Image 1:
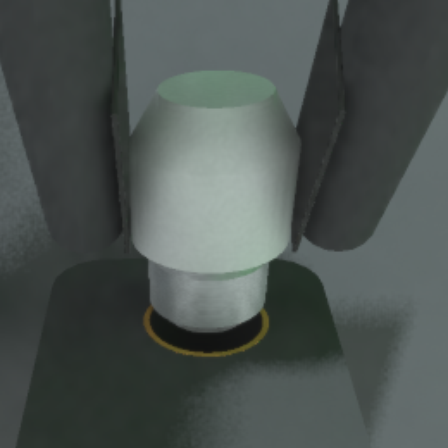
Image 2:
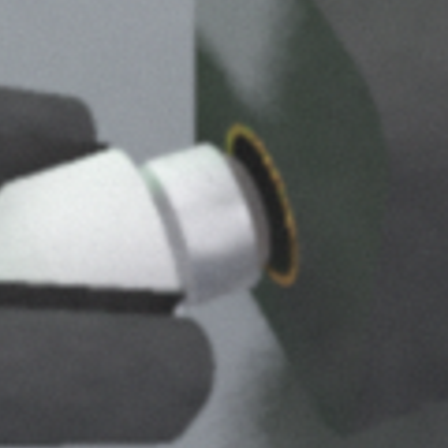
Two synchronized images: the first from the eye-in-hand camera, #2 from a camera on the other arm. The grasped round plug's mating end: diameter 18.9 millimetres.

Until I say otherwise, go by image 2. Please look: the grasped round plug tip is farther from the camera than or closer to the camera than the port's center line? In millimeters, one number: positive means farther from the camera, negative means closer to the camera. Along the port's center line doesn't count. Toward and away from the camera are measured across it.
-0.1
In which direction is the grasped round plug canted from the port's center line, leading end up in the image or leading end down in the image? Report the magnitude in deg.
0°
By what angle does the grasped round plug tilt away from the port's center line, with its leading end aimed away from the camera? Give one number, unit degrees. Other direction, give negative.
0
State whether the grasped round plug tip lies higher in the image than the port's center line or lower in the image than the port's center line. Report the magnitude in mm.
higher, 0.1 mm
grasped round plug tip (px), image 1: x=206, y=310
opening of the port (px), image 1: x=205, y=319
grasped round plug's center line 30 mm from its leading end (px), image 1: x=214, y=127
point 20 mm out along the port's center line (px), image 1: x=211, y=207
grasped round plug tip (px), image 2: x=247, y=209
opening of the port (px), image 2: x=261, y=205
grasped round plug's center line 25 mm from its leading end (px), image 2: x=60, y=272
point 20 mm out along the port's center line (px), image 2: x=113, y=254
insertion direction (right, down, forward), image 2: [0.91, -0.29, 0.28]
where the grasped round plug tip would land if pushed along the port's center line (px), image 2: x=261, y=204
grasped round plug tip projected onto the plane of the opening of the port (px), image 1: x=205, y=320
